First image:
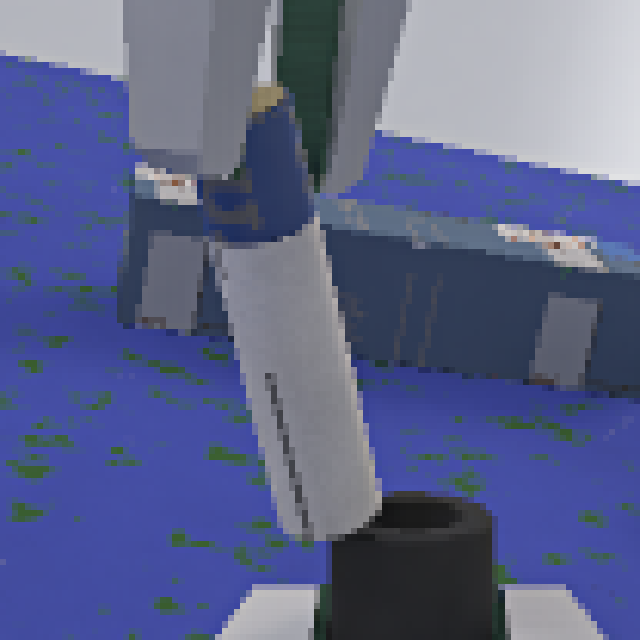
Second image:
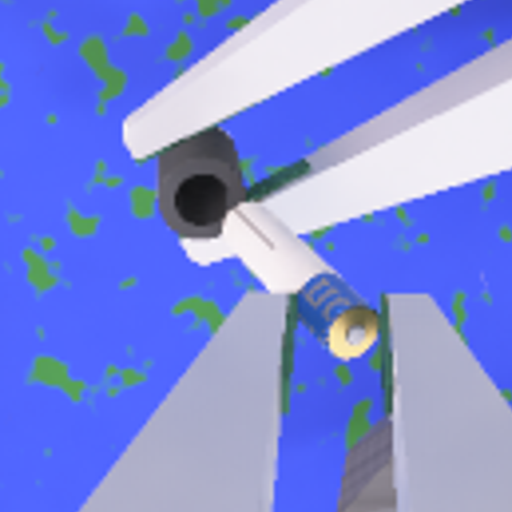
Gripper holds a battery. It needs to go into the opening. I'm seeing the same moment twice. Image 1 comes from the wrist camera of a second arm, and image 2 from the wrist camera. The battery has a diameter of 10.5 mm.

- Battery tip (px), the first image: [331, 512]
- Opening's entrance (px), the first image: [412, 514]
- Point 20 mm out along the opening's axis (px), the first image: [414, 322]
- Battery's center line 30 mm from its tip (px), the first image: [266, 242]
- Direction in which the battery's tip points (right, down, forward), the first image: [0.18, 0.89, 0.41]
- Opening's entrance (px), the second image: [202, 200]
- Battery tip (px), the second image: [246, 225]
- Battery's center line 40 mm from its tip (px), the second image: [342, 321]
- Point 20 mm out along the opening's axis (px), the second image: [207, 240]
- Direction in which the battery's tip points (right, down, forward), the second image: [-0.48, -0.30, 0.82]
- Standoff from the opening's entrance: 1.7 mm
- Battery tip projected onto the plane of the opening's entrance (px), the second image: [245, 222]
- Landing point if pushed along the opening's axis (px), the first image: [330, 529]

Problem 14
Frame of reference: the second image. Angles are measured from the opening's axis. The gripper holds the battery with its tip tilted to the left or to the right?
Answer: The tip is tilted to the left.

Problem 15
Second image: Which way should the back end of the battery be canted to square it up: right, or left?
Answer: It should be canted left.

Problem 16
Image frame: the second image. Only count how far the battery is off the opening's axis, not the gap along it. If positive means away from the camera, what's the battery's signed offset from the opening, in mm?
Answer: +6.2 mm

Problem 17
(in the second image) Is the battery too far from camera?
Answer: Yes

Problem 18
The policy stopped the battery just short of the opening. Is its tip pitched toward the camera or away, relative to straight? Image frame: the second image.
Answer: Its tip is pitched toward the camera.

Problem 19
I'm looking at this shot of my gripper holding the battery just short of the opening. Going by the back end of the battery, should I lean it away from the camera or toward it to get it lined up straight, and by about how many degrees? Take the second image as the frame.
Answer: Toward the camera, 6°

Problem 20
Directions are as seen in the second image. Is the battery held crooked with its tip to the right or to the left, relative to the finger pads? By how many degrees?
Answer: Left, 28 degrees

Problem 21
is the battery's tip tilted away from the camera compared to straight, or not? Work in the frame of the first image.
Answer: yes

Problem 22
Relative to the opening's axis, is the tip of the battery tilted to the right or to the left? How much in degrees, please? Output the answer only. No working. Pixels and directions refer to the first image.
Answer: Right, 11 degrees

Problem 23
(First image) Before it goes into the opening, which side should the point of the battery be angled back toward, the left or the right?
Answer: It should be angled back toward the left.
